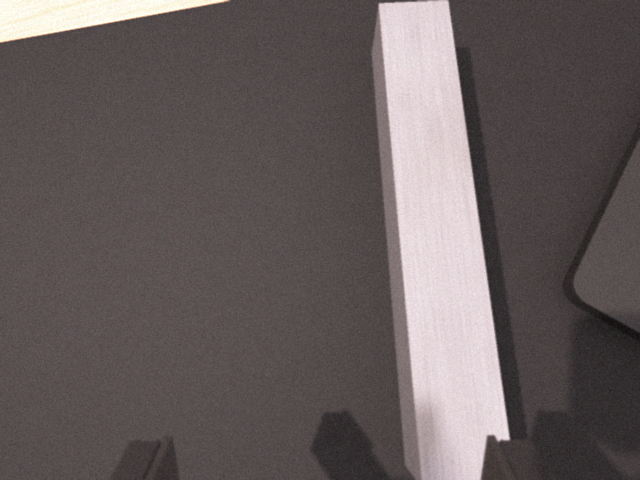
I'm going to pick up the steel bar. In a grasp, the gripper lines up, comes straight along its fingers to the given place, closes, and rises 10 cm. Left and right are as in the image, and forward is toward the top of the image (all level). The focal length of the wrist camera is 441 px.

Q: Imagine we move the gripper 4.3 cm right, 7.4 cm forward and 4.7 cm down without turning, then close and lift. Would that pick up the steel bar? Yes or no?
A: Yes

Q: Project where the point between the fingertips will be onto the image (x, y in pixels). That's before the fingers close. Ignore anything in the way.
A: (441, 217)
